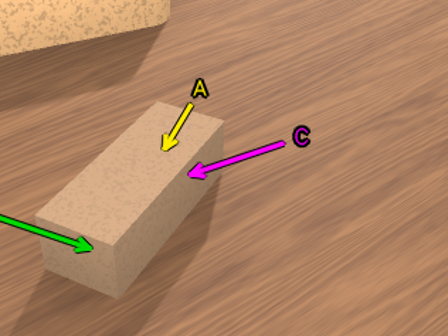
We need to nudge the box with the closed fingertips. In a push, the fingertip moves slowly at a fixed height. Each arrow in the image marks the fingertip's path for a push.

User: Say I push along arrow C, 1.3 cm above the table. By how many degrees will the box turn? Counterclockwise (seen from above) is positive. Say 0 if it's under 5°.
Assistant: 16
